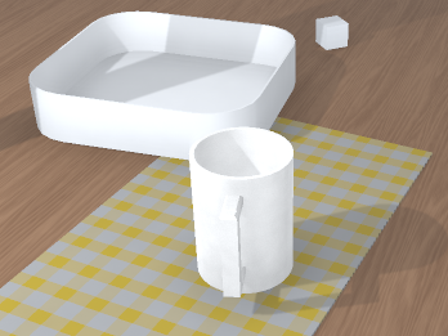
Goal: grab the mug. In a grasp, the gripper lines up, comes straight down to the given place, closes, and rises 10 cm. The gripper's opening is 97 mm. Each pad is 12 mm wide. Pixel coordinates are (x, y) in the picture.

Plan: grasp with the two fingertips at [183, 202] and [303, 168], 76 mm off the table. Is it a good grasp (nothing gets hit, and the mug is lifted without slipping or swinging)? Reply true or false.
true
